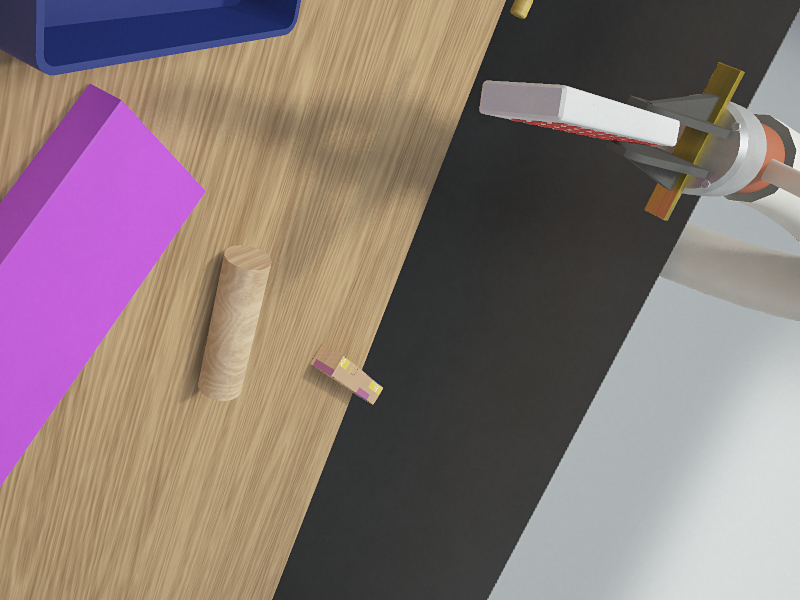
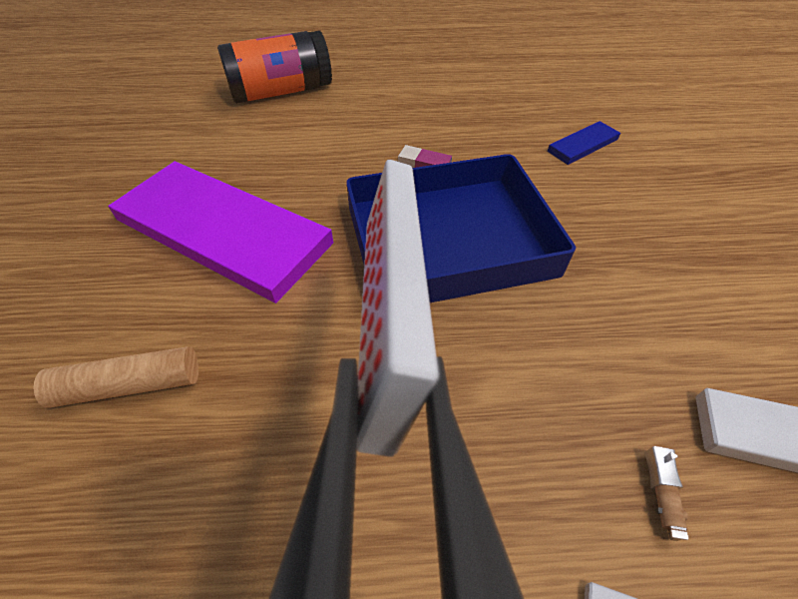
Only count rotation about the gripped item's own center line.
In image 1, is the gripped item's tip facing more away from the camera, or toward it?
Toward
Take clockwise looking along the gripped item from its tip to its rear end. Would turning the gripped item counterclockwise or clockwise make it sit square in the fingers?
Clockwise
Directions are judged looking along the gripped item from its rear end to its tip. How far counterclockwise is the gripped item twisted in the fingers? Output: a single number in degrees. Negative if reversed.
-17.5
